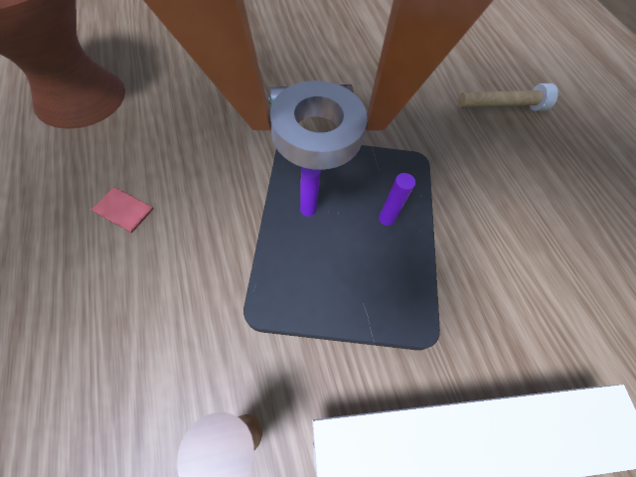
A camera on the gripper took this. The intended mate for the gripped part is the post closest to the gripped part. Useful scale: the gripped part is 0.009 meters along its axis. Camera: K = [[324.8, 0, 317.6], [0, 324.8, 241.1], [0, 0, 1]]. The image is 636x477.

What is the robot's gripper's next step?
It's lined up and straight, so push it straight on.
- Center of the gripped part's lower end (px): [317, 133]
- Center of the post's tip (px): [310, 169]
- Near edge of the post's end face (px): [310, 177]
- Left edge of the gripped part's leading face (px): [272, 130]
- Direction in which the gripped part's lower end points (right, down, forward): [-0.06, 0.44, 0.90]
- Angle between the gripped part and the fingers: 13°
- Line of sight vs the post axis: 38°
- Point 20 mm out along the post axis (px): [313, 135]
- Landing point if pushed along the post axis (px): [314, 170]
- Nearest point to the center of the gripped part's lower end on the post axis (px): [313, 132]
